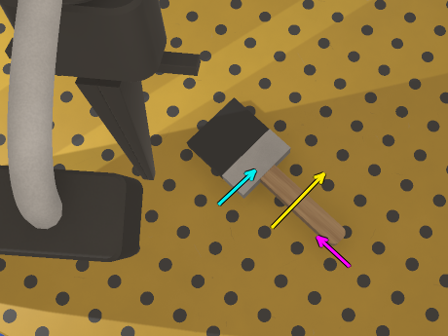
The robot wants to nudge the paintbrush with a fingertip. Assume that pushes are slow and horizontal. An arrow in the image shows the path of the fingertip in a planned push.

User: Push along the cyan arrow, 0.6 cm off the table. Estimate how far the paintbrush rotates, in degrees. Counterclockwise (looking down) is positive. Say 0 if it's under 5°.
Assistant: 0
